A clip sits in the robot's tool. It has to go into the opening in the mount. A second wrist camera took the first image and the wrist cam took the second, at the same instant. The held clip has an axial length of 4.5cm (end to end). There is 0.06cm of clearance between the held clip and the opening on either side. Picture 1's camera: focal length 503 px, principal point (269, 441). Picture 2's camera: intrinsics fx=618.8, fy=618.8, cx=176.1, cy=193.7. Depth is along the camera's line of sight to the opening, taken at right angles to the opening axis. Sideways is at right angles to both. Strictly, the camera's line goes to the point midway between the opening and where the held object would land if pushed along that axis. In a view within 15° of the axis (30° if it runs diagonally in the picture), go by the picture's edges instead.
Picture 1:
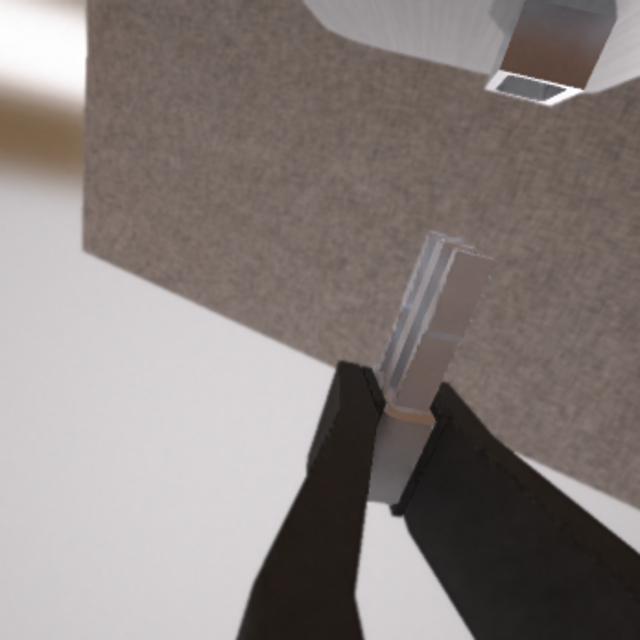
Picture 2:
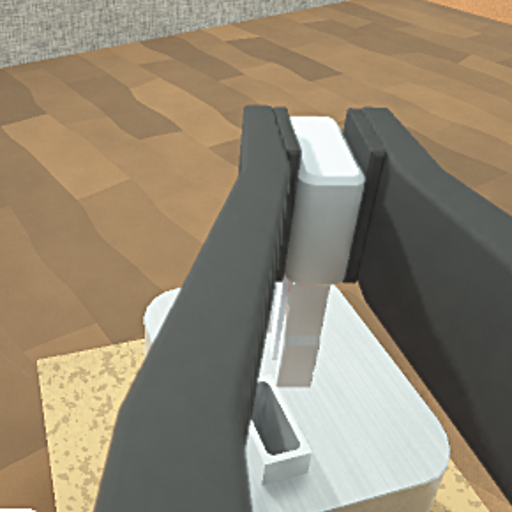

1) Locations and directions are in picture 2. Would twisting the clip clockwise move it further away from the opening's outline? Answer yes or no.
Yes

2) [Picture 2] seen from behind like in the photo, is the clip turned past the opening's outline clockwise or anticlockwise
clockwise

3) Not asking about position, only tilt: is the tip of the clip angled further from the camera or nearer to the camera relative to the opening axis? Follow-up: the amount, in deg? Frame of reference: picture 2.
0°

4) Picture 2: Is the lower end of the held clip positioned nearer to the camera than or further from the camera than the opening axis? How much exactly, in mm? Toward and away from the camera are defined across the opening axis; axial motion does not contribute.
nearer, 2 mm

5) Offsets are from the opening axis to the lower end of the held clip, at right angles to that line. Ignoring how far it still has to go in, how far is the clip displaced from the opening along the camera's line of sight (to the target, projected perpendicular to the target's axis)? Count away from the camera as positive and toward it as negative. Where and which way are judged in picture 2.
-2 mm

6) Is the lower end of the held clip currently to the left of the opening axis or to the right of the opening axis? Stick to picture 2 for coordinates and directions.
right

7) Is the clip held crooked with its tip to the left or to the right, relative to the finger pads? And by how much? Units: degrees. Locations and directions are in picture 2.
0°
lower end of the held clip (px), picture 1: (460, 244)
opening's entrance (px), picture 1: (527, 89)
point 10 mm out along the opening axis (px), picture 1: (494, 170)
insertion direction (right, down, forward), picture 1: [0.22, -0.82, -0.53]
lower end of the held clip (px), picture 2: (287, 355)
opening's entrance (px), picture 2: (267, 416)
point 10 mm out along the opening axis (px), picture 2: (272, 383)
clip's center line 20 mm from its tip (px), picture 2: (300, 273)
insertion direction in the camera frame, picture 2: [-0.02, 0.84, 0.54]
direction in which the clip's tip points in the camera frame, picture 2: [-0.02, 0.84, 0.54]
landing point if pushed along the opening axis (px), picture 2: (275, 425)
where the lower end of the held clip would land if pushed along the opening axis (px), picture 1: (525, 86)
